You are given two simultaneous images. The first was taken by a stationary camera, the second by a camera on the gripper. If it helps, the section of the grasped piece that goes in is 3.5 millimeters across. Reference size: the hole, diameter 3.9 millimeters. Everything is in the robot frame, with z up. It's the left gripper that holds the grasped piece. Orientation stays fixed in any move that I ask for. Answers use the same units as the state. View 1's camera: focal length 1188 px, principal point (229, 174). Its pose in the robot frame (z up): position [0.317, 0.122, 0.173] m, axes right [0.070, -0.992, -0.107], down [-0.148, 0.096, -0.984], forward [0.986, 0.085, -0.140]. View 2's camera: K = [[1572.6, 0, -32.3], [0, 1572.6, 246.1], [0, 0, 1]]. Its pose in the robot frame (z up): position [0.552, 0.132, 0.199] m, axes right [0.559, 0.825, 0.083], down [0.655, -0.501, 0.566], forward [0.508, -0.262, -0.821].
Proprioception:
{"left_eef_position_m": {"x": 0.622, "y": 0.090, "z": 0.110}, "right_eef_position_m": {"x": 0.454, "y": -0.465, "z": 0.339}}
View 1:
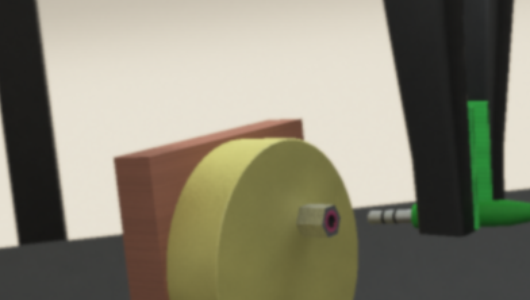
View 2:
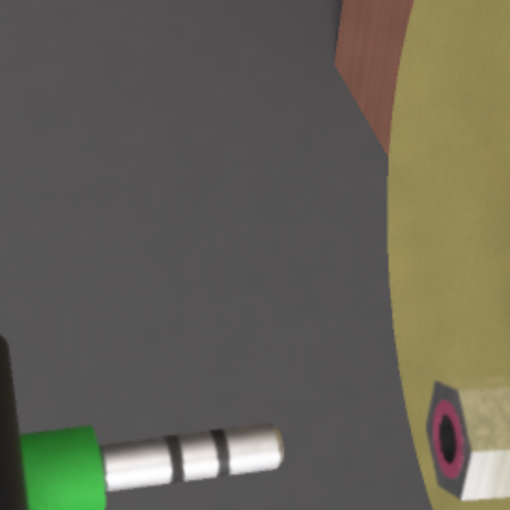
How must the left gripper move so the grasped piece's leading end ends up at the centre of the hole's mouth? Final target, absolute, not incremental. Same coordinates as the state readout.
{"x": 0.632, "y": 0.100, "z": 0.108}

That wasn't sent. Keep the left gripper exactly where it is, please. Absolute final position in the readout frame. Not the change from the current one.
{"x": 0.622, "y": 0.090, "z": 0.110}
